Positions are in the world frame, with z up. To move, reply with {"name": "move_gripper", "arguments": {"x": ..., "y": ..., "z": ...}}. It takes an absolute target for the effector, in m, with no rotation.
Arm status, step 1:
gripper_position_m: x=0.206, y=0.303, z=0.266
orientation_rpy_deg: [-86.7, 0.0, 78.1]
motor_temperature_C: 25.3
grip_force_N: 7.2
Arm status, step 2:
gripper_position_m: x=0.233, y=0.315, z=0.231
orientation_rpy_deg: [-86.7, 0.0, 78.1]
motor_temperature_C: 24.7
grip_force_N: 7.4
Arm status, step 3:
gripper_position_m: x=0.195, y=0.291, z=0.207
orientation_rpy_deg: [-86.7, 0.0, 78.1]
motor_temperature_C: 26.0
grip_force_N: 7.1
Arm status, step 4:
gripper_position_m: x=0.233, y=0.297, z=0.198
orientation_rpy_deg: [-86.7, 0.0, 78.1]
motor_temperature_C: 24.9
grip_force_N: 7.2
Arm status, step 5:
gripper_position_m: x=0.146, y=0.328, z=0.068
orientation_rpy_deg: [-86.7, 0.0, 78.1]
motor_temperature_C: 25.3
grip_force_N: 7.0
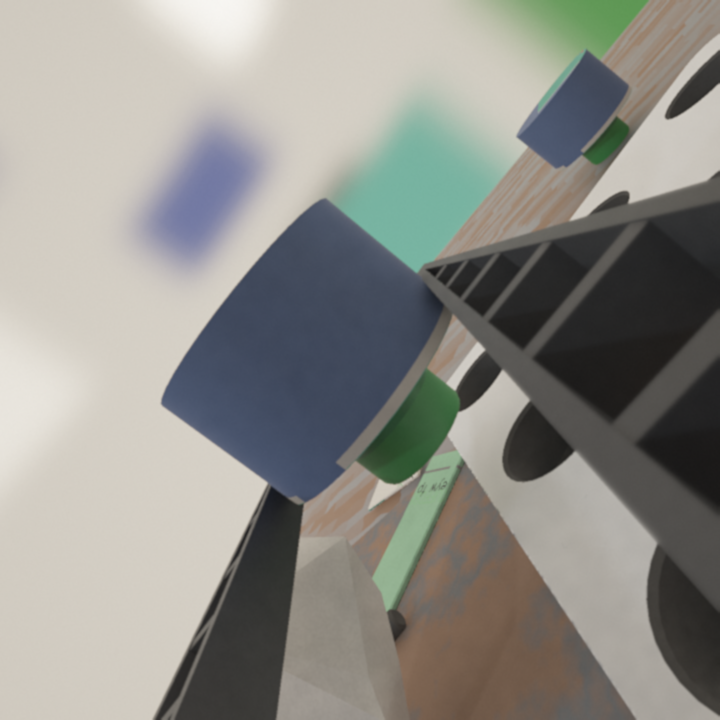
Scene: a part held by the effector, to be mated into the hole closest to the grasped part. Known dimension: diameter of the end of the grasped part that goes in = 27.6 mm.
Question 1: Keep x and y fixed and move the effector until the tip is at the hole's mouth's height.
{"name": "move_gripper", "arguments": {"x": 0.146, "y": 0.328, "z": 0.046}}

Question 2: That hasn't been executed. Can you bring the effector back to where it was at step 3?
{"name": "move_gripper", "arguments": {"x": 0.195, "y": 0.291, "z": 0.207}}

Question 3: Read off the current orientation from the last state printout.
[-86.7, 0.0, 78.1]

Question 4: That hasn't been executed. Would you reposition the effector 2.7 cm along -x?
{"name": "move_gripper", "arguments": {"x": 0.119, "y": 0.328, "z": 0.068}}
